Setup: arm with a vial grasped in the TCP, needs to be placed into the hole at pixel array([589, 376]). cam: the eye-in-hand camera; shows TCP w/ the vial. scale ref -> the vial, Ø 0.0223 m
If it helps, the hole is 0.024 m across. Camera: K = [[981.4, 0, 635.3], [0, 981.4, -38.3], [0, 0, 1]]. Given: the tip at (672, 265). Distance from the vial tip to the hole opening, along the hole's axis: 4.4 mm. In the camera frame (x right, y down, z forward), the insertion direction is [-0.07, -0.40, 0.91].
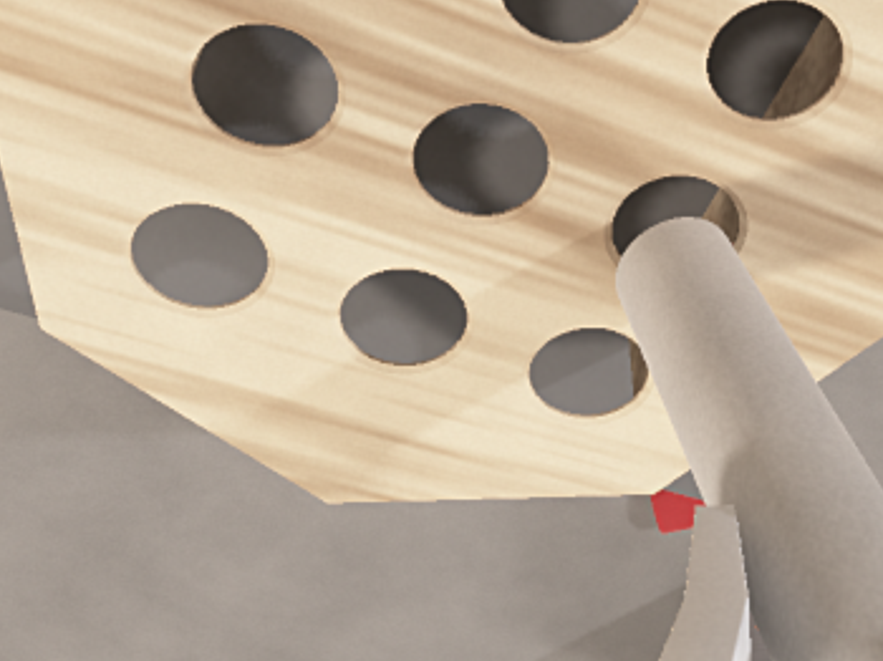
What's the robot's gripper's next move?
Tilt the vial's back end 13 deg left, pivoting on its tip. Move the vial 17.6 mm left and 29.4 mm to the far side. Then slide it straight in.
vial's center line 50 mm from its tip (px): (791, 497)
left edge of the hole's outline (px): (528, 383)
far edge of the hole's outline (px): (594, 420)
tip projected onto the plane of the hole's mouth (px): (670, 249)
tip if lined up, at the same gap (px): (589, 394)
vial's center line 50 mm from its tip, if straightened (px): (712, 518)
